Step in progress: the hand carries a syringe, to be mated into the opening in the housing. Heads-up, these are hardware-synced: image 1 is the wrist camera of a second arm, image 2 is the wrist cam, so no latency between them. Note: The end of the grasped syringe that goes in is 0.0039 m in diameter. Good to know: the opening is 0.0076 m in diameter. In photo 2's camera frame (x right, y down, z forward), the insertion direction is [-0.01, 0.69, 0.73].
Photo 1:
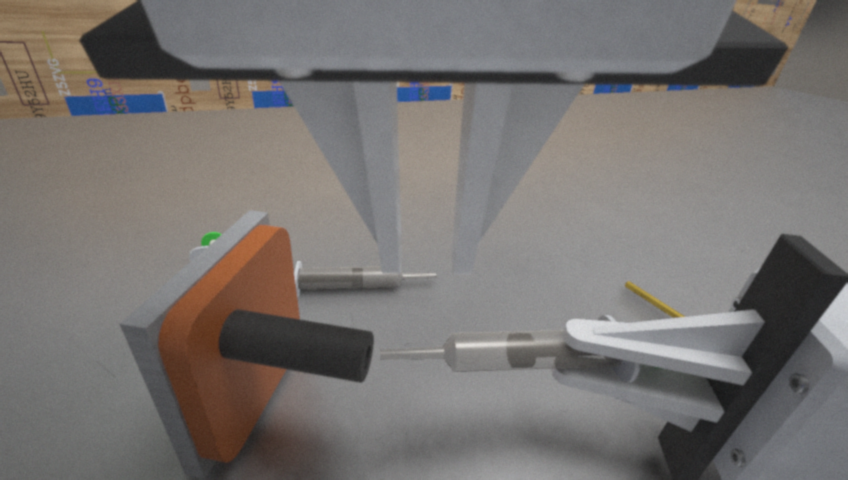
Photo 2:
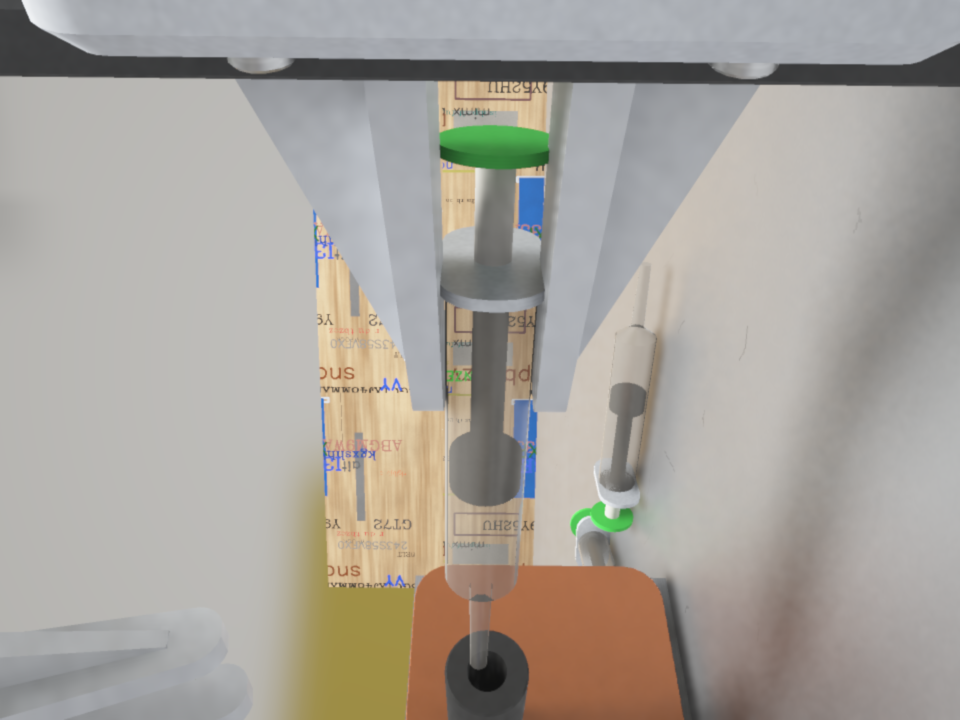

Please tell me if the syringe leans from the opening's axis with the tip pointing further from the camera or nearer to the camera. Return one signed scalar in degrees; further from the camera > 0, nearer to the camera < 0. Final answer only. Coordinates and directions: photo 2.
-16
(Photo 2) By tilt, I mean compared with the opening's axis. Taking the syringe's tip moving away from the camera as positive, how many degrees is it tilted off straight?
-16°
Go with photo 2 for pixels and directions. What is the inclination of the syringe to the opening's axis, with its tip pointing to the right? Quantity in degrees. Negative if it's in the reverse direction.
0
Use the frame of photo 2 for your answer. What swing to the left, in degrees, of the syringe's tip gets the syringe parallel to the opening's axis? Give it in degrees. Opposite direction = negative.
0
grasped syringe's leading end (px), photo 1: [379, 354]
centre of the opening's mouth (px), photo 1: [367, 356]
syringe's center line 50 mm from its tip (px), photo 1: [533, 349]
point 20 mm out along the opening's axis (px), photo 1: [430, 367]
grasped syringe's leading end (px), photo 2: [478, 661]
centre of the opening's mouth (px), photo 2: [486, 671]
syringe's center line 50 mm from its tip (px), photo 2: [486, 444]
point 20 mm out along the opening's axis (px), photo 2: [488, 626]
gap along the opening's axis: 4 mm
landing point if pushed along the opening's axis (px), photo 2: [478, 669]
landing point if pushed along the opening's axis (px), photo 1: [367, 352]
